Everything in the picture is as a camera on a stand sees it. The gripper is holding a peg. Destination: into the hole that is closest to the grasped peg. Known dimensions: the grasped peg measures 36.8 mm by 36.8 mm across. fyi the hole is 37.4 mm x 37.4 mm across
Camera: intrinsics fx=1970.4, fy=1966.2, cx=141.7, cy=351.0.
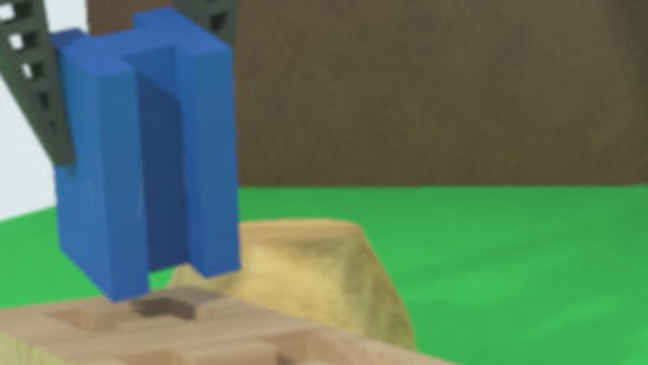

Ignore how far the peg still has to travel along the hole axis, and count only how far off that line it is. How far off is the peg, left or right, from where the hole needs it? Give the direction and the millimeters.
6 mm right
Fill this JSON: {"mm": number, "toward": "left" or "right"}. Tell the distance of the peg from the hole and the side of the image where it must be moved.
{"mm": 6, "toward": "left"}
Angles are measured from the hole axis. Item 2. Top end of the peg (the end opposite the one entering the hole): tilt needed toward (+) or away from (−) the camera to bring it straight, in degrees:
-18°
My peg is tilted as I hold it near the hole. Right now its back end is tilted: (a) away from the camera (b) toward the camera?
b
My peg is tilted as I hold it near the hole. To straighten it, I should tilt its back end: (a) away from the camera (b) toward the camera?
a
